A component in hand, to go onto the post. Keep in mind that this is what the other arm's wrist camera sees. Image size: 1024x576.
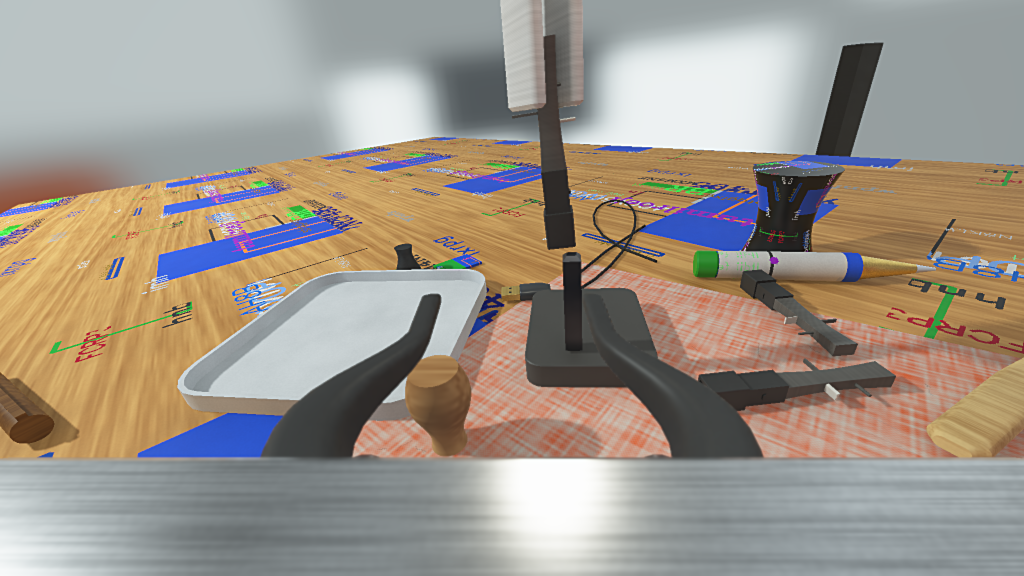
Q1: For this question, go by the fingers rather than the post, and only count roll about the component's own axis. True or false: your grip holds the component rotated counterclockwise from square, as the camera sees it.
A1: False
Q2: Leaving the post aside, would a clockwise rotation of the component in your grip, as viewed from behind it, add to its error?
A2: Yes
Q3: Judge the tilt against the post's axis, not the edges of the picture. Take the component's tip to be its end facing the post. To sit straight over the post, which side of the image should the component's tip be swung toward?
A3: Left
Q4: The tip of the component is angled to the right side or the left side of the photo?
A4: It is angled to the right side.
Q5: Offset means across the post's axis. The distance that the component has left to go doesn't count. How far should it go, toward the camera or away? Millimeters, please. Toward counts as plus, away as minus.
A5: +4.9 mm
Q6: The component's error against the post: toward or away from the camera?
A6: Away
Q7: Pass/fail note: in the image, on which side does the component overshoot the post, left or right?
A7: Left
